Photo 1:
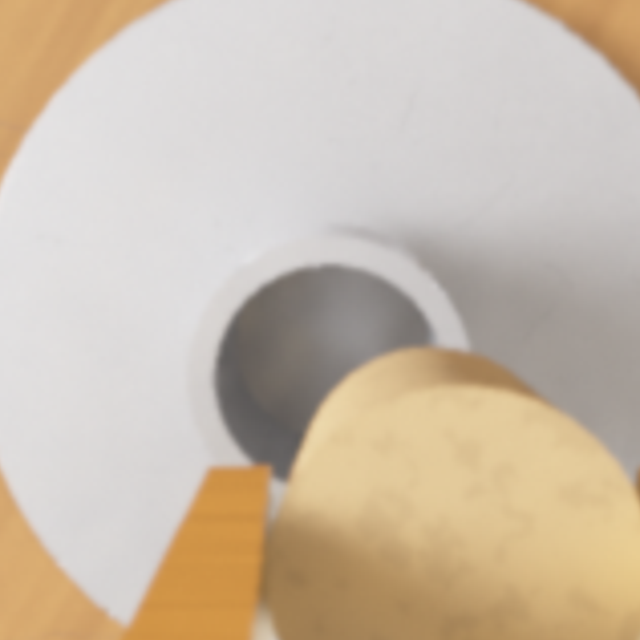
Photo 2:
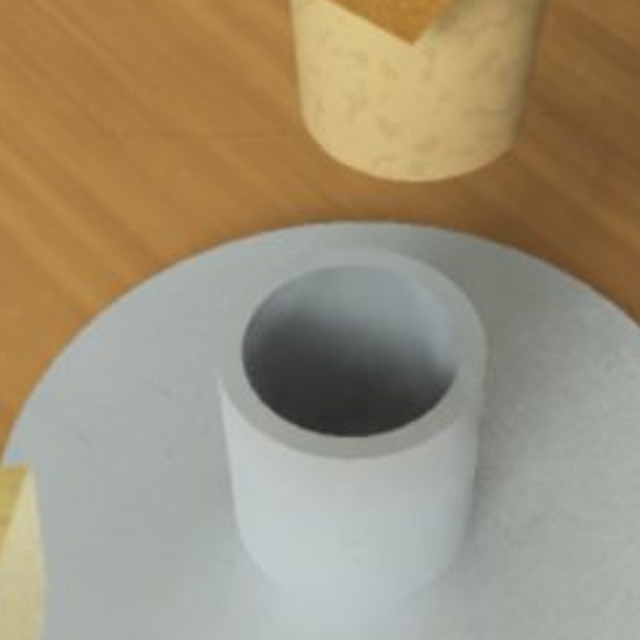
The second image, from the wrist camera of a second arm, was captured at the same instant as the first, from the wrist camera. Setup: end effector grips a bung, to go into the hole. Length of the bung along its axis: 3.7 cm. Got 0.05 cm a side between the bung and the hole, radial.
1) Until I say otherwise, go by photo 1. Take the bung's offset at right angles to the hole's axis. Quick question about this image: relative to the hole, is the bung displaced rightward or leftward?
It's displaced rightward.
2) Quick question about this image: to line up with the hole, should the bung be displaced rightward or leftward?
It should be displaced leftward.
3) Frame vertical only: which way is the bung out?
Toward the bottom
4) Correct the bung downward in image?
No
